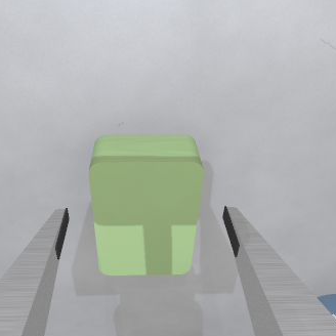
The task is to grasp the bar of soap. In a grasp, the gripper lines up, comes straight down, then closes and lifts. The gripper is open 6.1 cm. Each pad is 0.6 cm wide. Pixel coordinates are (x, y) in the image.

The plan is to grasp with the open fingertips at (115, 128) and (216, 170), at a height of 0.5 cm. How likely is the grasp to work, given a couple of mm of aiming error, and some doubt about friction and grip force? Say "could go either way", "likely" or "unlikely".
unlikely
